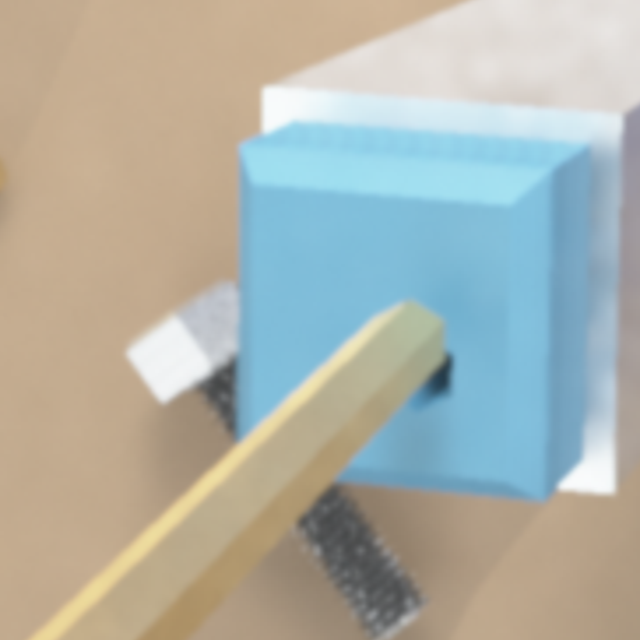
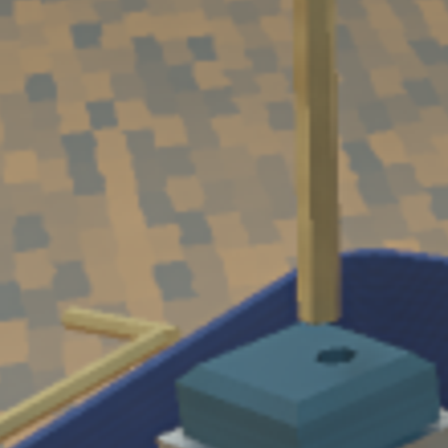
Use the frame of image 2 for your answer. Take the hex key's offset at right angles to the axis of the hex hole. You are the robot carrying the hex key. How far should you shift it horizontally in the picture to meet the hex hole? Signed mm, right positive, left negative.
+1 mm

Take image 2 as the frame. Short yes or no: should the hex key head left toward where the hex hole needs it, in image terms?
No

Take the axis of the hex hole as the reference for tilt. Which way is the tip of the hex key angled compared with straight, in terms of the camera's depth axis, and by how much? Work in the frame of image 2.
Toward the camera, 4.0°

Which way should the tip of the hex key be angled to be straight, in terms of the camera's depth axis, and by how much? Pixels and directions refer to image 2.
Away from the camera, 4.0°

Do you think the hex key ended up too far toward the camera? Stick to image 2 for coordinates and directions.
No

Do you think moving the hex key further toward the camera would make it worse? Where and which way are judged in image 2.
No

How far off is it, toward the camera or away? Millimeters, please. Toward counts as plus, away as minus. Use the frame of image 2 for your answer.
-3 mm

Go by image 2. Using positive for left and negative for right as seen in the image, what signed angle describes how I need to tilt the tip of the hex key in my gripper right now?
-4.9°

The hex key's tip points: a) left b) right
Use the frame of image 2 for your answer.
a
